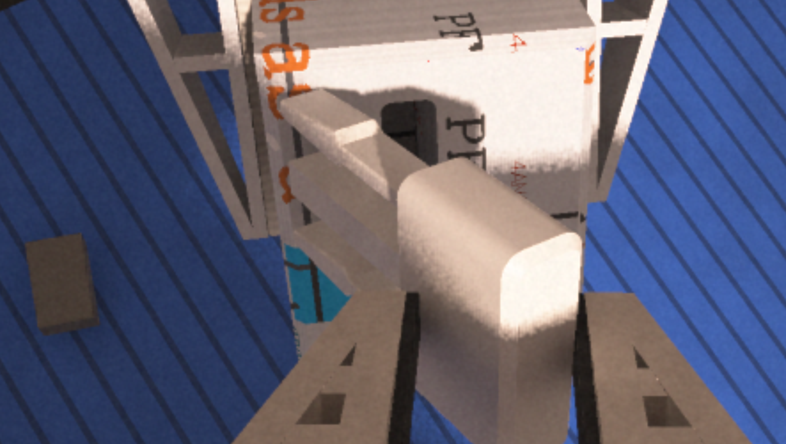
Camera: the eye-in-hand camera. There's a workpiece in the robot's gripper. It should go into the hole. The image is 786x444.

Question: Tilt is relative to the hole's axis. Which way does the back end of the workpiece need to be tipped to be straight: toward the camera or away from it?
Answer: The back end needs to be tipped toward the camera.

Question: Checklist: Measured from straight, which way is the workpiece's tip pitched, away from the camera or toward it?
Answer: The tip is pitched 2° toward the camera.

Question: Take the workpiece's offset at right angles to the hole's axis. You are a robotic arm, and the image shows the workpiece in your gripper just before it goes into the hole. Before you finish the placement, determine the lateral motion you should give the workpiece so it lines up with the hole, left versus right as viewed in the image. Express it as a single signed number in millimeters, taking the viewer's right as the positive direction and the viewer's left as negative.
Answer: +10 mm

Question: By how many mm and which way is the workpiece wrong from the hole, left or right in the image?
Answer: 10 mm left

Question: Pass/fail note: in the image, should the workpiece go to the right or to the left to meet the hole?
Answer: To the right

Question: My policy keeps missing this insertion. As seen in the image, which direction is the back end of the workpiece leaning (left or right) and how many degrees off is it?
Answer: Right, 26 degrees

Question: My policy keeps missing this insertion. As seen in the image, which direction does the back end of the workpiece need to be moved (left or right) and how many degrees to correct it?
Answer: Left, 26 degrees

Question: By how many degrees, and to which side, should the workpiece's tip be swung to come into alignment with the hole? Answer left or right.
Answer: 26 degrees, right

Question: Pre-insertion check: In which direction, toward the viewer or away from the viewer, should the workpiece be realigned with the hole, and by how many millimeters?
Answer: Away from the viewer, 5 mm

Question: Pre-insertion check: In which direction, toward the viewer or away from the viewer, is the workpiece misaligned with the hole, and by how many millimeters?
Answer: Toward the viewer, 5 mm

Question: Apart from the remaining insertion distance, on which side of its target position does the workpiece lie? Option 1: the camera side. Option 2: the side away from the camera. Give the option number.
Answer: 1

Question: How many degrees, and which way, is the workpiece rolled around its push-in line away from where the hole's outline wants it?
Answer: 2° clockwise.

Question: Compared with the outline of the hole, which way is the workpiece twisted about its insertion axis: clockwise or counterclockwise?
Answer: It's twisted clockwise.
